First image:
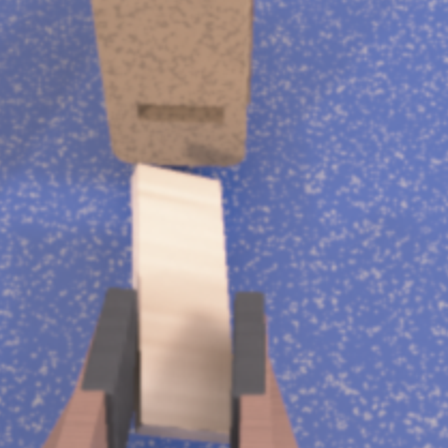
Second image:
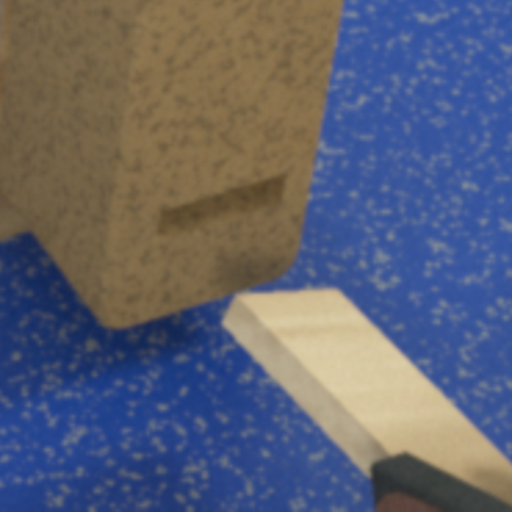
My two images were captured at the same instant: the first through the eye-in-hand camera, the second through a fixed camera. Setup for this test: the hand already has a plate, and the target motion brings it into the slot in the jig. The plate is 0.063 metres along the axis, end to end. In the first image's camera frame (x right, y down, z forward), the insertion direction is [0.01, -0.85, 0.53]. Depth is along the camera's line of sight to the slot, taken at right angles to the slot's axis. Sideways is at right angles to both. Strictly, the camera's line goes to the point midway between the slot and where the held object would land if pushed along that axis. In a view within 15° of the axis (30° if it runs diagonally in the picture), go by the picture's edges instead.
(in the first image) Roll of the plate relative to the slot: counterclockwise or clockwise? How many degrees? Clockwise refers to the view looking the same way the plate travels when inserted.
clockwise, 21 deg

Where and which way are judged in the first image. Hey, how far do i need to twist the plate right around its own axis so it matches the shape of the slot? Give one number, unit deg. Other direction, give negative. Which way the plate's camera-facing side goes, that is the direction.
-21

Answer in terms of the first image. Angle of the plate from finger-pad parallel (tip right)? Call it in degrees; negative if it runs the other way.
-5

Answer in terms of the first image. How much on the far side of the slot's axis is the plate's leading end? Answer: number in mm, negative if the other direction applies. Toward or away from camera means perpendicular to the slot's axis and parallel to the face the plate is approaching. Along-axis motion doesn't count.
3.8

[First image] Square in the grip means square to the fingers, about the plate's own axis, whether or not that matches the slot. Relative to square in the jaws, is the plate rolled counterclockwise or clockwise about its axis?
clockwise

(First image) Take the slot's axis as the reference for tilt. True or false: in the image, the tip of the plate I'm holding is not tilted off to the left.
False

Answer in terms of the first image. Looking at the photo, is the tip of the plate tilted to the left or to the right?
To the left.
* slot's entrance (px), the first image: [180, 114]
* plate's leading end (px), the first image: [176, 178]
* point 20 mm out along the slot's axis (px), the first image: [175, 181]
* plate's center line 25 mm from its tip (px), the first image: [179, 270]
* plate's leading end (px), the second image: [278, 305]
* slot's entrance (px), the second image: [221, 207]
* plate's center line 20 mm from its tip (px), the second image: [373, 401]
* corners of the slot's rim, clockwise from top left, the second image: [160, 211], [286, 173], [281, 203], [155, 241]
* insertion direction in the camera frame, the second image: [-0.45, -0.55, 0.71]
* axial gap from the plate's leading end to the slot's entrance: 15.9 mm
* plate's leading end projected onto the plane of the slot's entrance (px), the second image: [216, 228]
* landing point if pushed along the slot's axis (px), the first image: [180, 125]

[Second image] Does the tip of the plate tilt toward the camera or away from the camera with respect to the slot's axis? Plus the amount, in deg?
toward, 3 deg

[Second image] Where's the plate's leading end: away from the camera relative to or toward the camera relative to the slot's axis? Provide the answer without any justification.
away
